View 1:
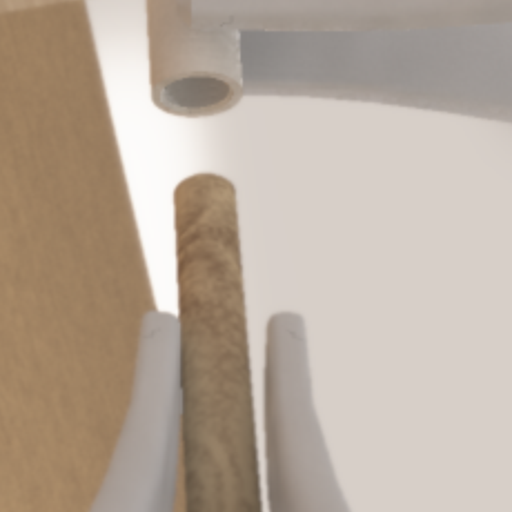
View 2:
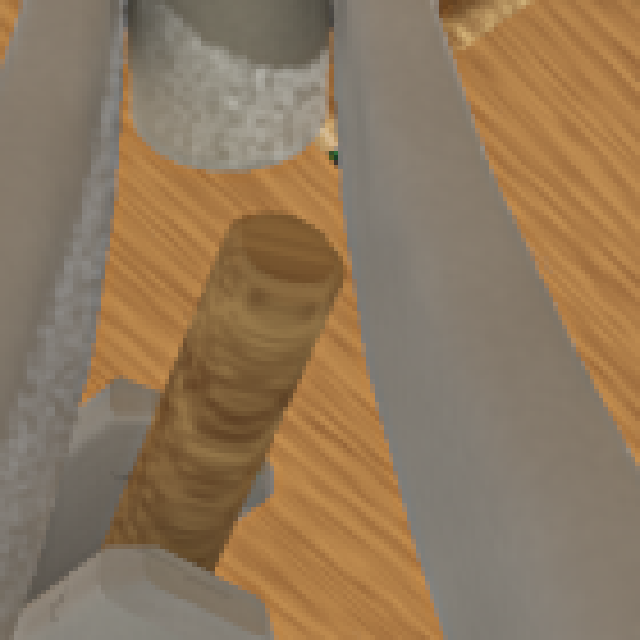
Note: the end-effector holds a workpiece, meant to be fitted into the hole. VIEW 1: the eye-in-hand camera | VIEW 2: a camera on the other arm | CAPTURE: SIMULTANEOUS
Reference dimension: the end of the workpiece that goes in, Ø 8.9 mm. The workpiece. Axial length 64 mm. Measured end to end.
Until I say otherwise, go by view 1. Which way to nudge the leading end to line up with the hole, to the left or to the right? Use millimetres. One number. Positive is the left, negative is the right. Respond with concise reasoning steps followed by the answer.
Leading end at (203, 188), hole at (196, 95)
Gap along the axis ≈ 12.2 mm
Pushed straight in, it lands at (199, 109)
Its miss has a component of 1.7 px to the right
Scale that way ≈ 7.03 px/mm
Offset = 1.7 / 7.03 = 0.2 mm
Final answer: 0.2
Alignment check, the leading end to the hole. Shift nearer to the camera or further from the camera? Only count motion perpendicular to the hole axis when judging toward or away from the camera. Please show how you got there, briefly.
View 1: leading end at (203, 188), hole at (196, 95)
View 2: leading end at (288, 247), hole at (228, 107)
Let g be the gap along the axis, d the offset away from view 1's camera, and s the offset to the right in view 1
s ≈ 0.2 mm
In view 1 it looks 12.7 mm out along the axis: 0.88 g + 0.48 d = 12.7
In view 2 it looks 4.2 mm across the axis (right is positive): 1.0 d - 0.01 s = 4.2
Solving: g = 12.1 mm, d = 4.2 mm
Final answer: nearer
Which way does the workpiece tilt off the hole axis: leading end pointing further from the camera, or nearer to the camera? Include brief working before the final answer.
If it were straight, the workpiece would be seen about 67° from end-on
It's seen about 50° from end-on
Its tail end leans 67 - 50 = 17° nearer to the camera, so its leading end points further from the camera
Final answer: further
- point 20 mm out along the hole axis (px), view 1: (204, 230)
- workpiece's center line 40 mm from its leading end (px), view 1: (220, 448)
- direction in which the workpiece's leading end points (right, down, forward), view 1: [-0.06, -0.87, 0.49]
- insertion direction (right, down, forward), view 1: [-0.06, -0.97, 0.22]
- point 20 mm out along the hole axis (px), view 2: (228, 326)
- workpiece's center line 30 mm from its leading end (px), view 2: (172, 523)
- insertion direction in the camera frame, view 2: [0.00, -0.84, -0.54]
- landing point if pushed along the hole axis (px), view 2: (291, 110)
